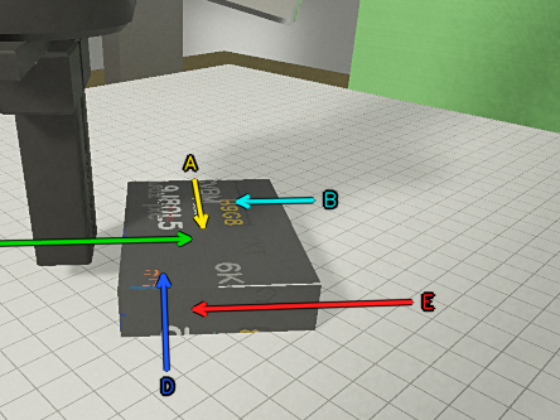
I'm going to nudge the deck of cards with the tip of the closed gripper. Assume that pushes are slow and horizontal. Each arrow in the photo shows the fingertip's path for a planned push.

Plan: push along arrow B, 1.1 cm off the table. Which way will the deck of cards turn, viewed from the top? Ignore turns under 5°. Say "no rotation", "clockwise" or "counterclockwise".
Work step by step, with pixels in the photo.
The push goes from (312, 200) to (238, 201).
In the photo, it goes mostly left.
The center of mass is at (207, 244). Projected to the push's height, it's at (207, 239).
The push's line passes above the center of mass.
Pushing left, above the center of mass, turns it counterclockwise.
Answer: counterclockwise
